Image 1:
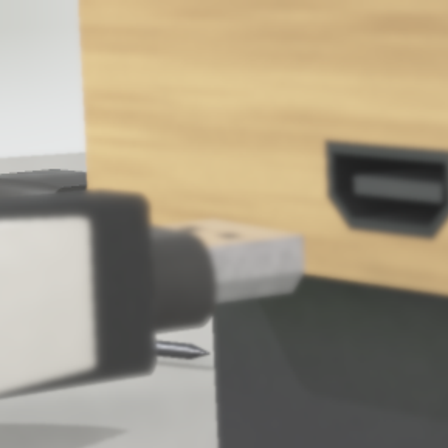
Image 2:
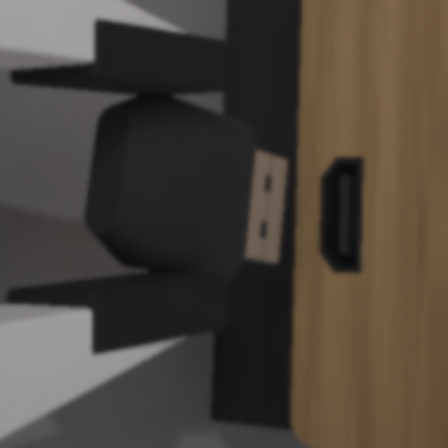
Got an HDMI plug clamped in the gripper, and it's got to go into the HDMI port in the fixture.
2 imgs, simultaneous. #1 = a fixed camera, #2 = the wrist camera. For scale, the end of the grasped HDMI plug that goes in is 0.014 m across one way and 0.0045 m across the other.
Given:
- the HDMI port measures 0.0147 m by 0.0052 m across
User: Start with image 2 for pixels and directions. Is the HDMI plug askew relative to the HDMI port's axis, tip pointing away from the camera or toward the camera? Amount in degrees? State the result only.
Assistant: 1° toward

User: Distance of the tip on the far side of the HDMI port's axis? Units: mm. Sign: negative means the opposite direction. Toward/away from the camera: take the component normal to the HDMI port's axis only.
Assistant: +3.9

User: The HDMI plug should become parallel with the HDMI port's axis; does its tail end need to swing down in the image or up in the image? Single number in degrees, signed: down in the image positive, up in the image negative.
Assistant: +6

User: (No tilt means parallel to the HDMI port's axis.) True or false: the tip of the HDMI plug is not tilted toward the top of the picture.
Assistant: True
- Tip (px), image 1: [261, 255]
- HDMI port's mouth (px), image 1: [389, 189]
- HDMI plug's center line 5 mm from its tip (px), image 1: [203, 263]
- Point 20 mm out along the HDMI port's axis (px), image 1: [176, 213]
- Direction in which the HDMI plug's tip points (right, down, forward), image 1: [0.83, -0.13, 0.54]
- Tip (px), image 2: [270, 211]
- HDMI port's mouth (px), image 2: [341, 214]
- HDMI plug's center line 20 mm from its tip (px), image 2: [176, 186]
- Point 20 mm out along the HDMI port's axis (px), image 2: [263, 209]
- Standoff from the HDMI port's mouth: 12.5 mm
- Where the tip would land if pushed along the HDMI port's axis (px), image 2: [318, 214]
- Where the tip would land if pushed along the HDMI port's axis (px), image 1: [391, 239]
